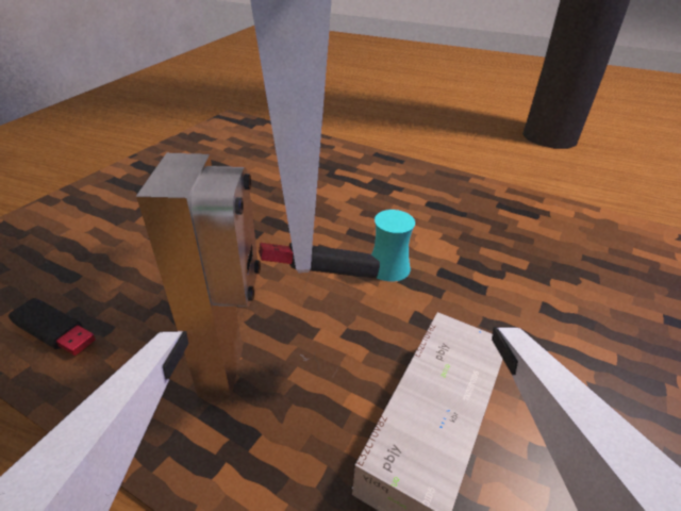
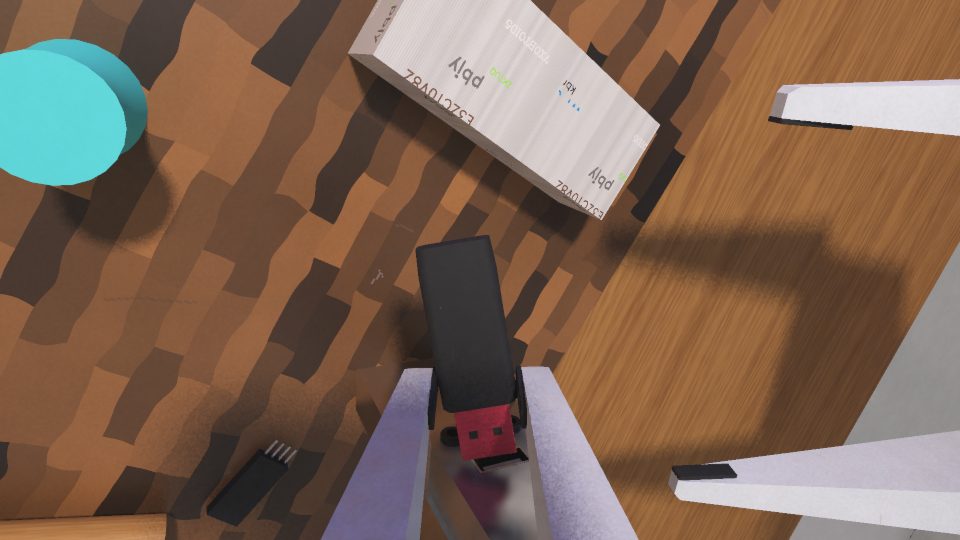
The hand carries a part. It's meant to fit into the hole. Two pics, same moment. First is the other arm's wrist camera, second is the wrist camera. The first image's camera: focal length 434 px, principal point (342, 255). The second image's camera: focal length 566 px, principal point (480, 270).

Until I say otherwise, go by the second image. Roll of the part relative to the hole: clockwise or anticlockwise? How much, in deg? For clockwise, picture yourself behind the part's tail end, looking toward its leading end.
clockwise, 25 deg
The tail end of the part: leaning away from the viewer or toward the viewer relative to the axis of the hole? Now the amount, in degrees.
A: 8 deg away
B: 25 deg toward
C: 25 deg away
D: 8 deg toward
A
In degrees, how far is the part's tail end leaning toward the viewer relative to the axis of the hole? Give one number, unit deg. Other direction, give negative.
-8
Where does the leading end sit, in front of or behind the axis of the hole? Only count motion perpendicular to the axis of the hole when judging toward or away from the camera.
in front
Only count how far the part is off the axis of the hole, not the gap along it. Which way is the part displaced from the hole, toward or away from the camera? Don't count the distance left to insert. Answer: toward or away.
toward
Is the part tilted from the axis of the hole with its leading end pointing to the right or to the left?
right
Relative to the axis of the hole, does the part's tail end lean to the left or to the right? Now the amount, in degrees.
left, 16 deg
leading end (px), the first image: (260, 251)
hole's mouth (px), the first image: (249, 259)
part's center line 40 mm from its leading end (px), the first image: (356, 263)
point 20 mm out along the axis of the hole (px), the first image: (301, 260)
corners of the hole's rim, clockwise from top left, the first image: (251, 244), (252, 253), (247, 274), (246, 264)
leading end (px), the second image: (489, 452)
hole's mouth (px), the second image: (501, 459)
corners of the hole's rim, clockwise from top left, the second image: (472, 458), (519, 447), (529, 459), (481, 471)
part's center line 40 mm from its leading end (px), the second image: (458, 277)
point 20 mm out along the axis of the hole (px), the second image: (510, 382)
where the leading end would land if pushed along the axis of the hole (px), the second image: (488, 465)
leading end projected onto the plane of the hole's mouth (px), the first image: (251, 250)
